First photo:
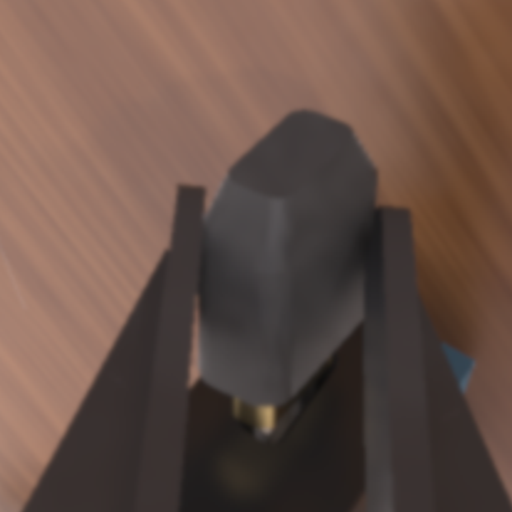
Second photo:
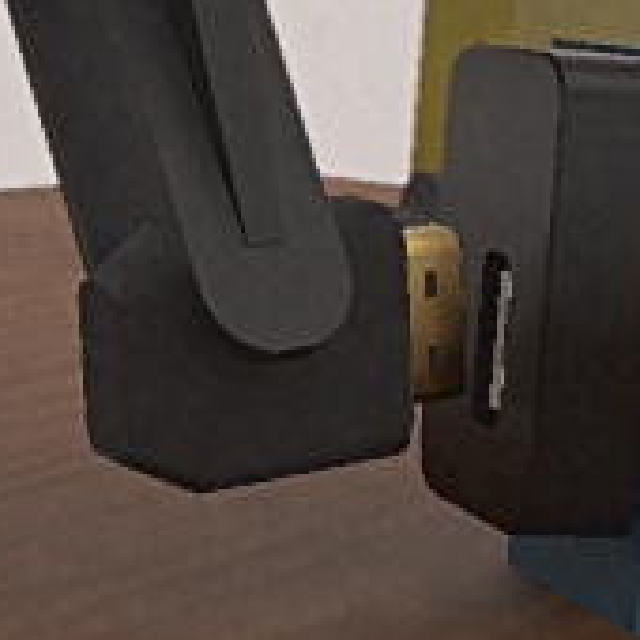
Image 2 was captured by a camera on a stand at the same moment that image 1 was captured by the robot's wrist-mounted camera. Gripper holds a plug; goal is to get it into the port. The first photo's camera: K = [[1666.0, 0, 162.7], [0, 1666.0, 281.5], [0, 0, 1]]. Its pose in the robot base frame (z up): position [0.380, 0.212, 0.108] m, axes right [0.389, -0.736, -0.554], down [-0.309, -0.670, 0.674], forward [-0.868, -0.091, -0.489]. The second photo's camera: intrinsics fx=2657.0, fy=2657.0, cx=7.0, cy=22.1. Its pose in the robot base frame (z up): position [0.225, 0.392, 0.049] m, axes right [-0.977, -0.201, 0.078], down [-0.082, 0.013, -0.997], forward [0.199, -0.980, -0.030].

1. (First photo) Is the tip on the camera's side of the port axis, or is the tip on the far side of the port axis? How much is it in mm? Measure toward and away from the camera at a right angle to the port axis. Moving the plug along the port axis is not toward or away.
2.0 mm to the camera's side
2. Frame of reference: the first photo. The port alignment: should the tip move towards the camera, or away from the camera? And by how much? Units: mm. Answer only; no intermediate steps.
2.0 mm away
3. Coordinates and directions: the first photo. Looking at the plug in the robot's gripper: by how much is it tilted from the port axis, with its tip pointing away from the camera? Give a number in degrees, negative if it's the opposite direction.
-12.6
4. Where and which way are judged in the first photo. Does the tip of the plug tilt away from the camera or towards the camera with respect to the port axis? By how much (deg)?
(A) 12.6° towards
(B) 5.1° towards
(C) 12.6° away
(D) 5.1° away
A
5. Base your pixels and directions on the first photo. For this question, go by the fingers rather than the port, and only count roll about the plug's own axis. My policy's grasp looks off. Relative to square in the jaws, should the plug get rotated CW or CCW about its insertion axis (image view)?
CCW
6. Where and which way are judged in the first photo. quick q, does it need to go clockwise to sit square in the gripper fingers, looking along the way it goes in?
no
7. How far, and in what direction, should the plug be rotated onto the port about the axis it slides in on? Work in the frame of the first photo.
2.0 degrees counterclockwise
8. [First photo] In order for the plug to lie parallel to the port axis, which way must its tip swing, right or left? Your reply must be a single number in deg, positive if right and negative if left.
-5.5
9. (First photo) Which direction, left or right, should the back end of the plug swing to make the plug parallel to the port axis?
Right
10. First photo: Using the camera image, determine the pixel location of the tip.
[282, 385]
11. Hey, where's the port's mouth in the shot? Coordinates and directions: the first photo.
[289, 390]
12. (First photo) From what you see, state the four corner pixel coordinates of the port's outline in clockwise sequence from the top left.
[301, 332], [344, 356], [277, 449], [233, 424]
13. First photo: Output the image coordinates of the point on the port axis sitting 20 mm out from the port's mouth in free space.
[309, 283]
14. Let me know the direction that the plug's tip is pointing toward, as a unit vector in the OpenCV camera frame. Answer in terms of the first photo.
[0.02, 0.74, 0.67]
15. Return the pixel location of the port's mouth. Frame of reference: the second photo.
[490, 339]
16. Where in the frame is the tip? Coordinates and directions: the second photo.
[448, 310]
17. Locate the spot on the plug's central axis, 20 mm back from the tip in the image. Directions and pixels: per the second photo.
[227, 348]
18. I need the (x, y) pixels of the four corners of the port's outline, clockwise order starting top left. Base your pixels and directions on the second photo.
[484, 247], [512, 256], [497, 432], [469, 419]
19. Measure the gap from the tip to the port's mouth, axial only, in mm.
3.8
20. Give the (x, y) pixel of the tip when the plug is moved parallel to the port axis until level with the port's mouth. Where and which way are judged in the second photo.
[492, 312]
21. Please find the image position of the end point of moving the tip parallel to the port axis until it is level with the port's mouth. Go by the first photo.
[279, 404]
